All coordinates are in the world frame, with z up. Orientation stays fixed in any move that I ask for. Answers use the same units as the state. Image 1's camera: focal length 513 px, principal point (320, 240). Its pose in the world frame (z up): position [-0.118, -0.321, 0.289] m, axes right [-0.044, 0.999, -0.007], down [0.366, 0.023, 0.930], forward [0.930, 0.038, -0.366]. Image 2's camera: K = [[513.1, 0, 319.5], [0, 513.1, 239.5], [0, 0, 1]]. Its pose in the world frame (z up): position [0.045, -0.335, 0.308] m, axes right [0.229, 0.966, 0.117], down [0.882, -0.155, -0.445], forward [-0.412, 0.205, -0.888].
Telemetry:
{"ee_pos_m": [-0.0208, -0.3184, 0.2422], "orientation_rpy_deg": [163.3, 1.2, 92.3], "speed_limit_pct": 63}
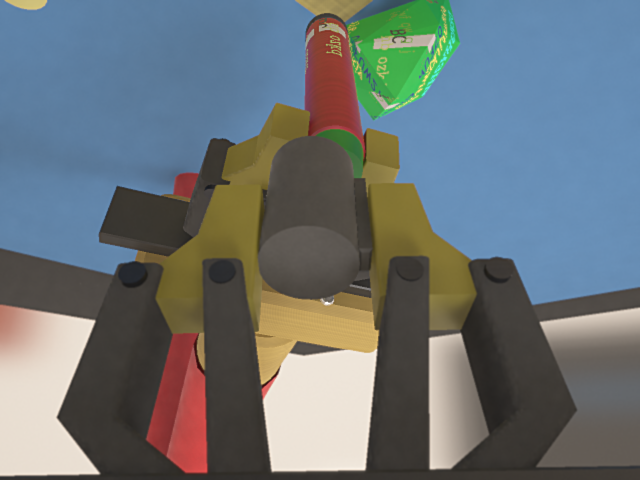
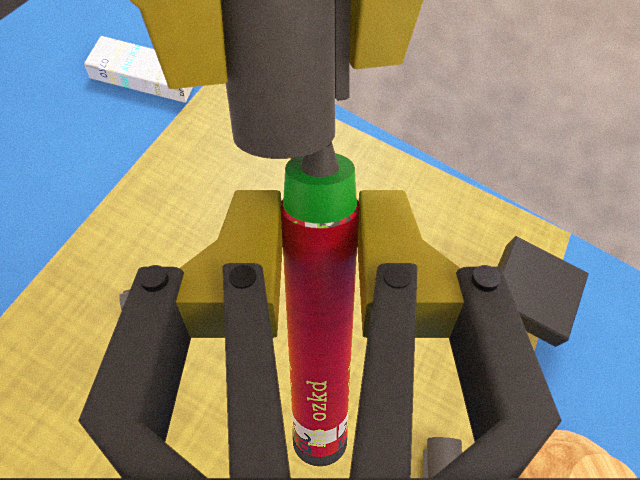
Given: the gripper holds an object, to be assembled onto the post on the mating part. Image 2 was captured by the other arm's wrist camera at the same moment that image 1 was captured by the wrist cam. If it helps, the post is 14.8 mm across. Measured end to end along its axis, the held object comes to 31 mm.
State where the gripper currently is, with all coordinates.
[-0.0208, -0.3184, 0.2422]
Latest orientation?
[163.3, 1.2, 92.3]
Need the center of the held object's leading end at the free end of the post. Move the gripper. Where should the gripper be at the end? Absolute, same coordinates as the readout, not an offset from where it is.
[-0.0173, -0.3125, 0.2436]
